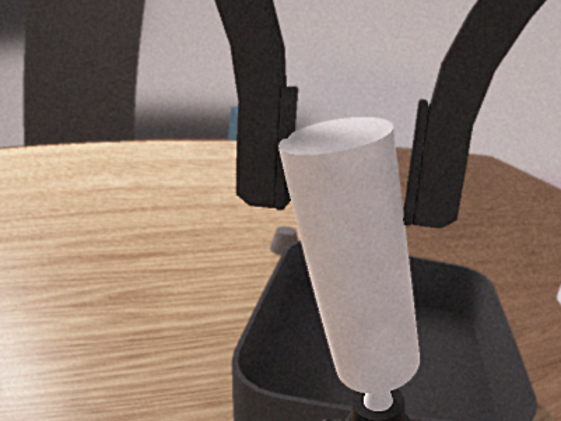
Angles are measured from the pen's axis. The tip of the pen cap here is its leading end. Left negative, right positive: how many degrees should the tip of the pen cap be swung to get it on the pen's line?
-8°
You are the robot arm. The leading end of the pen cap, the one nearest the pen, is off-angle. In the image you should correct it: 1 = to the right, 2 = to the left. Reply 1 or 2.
2
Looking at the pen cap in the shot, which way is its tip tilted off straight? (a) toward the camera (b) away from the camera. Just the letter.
b
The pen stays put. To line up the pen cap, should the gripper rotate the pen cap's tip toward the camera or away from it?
Rotate the tip 5° toward the camera.
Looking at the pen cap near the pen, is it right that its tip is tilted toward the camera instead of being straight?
No
